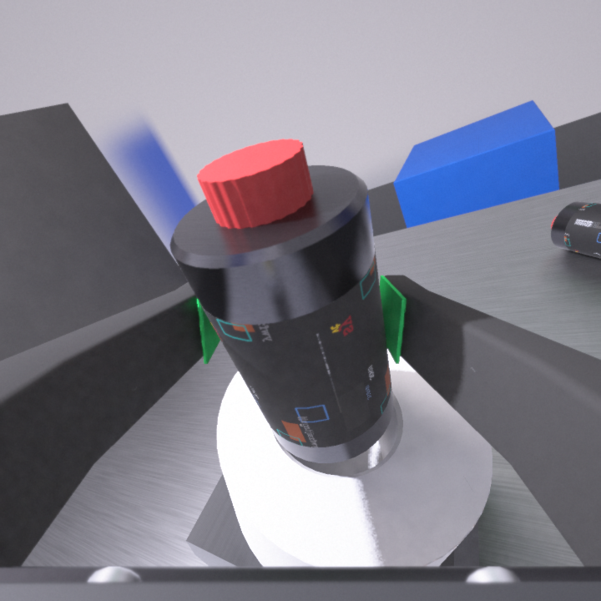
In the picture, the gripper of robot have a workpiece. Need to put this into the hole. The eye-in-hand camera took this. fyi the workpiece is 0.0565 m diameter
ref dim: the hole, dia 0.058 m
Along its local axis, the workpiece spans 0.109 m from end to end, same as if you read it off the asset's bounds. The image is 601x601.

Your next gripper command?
Tilt the workpiece's tail end 14° to the right and 2° away from the viewer, pivoting on its leading end. Shift the workpiece 2.9 mm to the right and 1.0 mm away from the viewer. Then slide it straight in.
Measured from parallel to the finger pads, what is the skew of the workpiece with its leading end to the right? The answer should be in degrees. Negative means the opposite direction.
14
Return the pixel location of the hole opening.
(335, 410)
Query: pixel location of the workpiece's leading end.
(329, 403)
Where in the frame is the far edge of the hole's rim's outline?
(340, 364)
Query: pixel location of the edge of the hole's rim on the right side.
(398, 419)
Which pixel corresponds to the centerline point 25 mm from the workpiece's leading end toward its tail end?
(318, 368)
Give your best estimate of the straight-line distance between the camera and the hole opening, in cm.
16.6 cm
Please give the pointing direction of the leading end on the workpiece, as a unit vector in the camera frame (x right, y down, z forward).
[0.24, 0.75, 0.62]
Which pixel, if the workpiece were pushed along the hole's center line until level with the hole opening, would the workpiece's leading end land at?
(329, 411)
